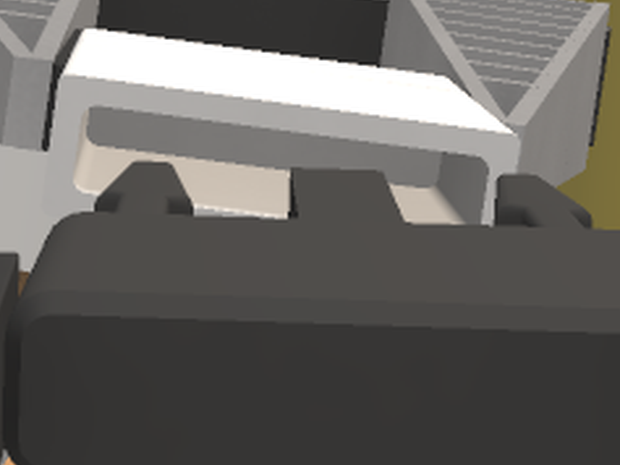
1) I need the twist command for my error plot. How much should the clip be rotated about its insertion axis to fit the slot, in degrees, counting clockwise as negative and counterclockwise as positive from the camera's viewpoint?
-6.0°
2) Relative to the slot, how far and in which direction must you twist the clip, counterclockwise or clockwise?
Twist it 6.0° clockwise.
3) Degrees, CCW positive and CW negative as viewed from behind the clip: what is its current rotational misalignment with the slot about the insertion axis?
6.0°
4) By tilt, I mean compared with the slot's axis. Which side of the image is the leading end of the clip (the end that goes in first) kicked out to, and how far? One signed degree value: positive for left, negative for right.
-2.4°
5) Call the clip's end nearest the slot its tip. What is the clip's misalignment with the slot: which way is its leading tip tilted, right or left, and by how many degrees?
Right, 2.4 degrees
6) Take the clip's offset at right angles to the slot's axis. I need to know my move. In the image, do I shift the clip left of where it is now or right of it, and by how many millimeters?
Left of it, 2.9 mm
